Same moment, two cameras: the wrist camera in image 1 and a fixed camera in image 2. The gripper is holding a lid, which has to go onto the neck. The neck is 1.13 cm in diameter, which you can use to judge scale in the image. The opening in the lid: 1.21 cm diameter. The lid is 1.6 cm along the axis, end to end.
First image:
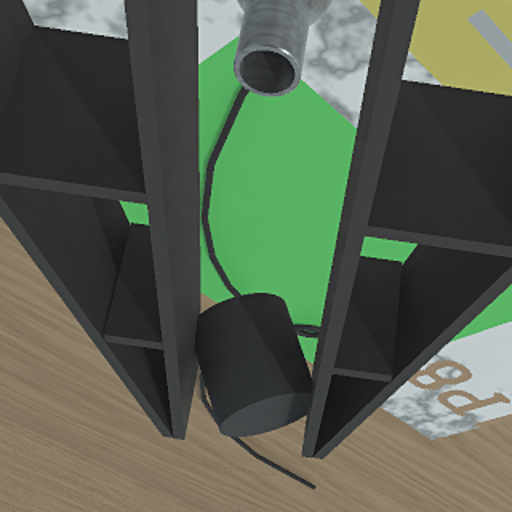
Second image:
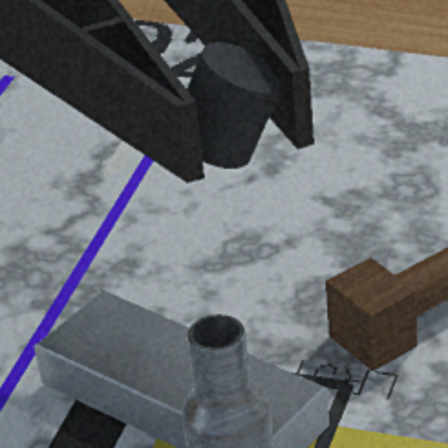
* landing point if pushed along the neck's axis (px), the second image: (233, 341)
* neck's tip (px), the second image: (216, 332)
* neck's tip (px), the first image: (267, 72)
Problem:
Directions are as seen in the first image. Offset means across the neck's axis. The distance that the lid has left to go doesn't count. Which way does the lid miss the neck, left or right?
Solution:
right
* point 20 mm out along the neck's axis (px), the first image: (250, 165)
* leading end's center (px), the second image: (210, 144)
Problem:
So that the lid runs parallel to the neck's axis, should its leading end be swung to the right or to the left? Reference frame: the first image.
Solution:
right
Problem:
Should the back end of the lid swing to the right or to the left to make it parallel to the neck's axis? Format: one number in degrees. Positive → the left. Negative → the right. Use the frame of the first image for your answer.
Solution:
+26
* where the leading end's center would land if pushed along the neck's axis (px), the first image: (276, 92)
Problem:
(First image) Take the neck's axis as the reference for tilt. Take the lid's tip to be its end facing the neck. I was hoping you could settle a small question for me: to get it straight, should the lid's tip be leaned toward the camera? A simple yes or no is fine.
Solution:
No
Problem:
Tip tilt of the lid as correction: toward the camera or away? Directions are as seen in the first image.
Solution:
As correction, the tip should be tilted 5° away from the camera.
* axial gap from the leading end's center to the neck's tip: 45.2 mm
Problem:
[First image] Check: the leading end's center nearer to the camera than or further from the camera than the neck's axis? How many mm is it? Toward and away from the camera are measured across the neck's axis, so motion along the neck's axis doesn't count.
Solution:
further, 4.0 mm
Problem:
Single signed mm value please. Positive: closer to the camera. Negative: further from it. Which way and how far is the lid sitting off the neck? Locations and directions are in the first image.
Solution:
-4.0
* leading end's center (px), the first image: (237, 317)
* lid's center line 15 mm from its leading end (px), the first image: (267, 409)
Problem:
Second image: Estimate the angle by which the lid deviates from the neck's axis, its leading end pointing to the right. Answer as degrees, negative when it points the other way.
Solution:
-26
